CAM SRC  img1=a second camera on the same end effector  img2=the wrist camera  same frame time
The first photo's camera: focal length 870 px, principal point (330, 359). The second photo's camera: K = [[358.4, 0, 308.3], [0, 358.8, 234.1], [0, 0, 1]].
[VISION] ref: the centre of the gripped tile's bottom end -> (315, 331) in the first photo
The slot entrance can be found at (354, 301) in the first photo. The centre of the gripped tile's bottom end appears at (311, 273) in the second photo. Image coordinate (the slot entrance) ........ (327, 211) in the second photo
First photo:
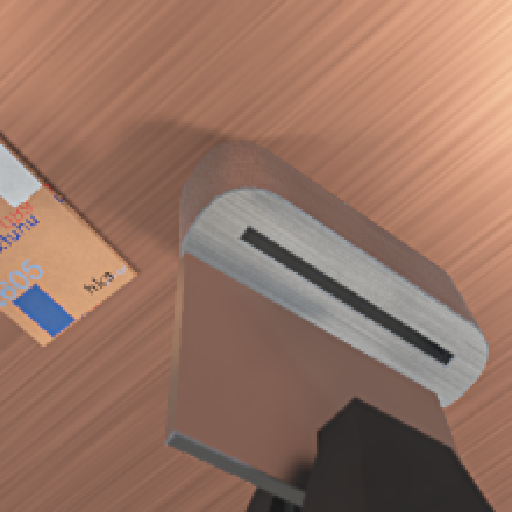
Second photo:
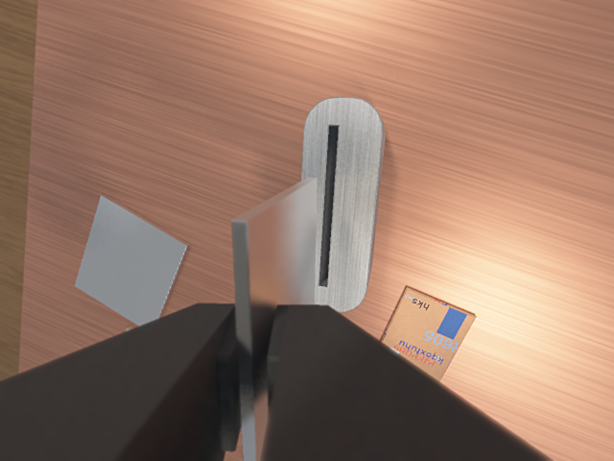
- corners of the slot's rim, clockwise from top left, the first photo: (249, 226), (455, 356), (446, 366), (239, 239)
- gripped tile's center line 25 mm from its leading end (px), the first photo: (331, 412)
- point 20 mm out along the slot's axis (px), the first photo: (372, 351)
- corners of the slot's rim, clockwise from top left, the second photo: (328, 125), (338, 126), (327, 287), (318, 286)
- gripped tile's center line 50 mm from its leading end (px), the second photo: (245, 391)
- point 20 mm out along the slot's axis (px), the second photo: (315, 223)
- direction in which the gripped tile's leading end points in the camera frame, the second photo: [0.21, -0.27, 0.94]
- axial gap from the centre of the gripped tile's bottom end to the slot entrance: 24.6 mm
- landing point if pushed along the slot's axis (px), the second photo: (326, 250)
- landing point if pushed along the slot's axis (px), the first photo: (299, 270)

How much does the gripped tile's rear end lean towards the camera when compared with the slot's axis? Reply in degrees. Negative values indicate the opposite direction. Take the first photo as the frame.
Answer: 1

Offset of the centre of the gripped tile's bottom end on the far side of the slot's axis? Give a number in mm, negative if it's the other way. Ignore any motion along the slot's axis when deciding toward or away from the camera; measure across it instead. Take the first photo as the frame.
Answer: -10.8

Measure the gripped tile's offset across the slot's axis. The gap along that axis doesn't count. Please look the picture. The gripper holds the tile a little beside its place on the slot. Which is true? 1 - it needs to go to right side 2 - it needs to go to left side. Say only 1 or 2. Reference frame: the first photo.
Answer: 1

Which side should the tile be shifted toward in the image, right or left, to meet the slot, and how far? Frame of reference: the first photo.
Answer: Right, 8.9 mm

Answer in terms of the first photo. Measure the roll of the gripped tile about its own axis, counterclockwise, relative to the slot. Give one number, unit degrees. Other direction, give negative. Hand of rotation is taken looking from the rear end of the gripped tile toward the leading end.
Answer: 2

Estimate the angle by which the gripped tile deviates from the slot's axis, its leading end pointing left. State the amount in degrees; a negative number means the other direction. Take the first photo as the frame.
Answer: -2

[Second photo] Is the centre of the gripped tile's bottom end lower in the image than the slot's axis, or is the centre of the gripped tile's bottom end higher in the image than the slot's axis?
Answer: lower

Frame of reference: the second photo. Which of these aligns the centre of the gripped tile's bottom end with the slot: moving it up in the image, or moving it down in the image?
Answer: up
